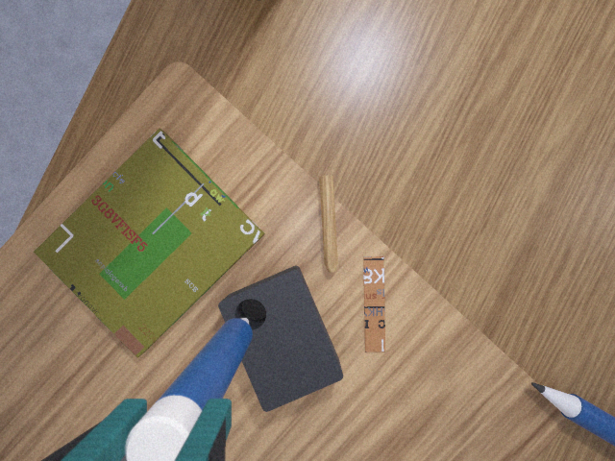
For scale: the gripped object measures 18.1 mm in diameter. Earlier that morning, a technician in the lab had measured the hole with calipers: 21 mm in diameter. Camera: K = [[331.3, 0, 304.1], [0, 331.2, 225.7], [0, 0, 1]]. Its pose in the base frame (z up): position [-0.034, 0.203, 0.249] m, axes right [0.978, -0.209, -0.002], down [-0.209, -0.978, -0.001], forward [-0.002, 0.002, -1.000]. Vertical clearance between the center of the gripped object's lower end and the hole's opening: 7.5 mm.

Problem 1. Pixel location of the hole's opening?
(250, 314)
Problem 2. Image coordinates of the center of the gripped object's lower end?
(246, 318)
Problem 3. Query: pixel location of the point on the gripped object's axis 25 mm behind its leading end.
(238, 330)
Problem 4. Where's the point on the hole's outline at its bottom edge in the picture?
(250, 330)
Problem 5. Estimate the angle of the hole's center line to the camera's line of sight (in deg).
17.3
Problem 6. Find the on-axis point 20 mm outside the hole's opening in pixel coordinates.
(245, 323)
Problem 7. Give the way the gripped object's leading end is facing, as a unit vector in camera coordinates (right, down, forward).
[0.01, 0.00, 1.00]
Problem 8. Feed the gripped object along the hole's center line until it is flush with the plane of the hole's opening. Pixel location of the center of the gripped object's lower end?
(248, 315)
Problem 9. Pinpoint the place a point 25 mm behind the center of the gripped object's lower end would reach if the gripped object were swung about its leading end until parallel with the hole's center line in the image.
(239, 330)
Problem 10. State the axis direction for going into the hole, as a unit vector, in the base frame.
[0.00, 0.00, -1.00]
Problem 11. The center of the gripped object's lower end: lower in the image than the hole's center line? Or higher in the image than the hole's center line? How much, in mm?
0.7 mm lower
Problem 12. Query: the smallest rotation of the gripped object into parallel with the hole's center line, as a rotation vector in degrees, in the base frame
[0, 0, 0]
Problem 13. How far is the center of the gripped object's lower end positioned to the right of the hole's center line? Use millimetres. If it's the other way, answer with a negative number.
-1.3
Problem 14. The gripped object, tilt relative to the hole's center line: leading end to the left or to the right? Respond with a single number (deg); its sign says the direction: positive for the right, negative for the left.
0.3
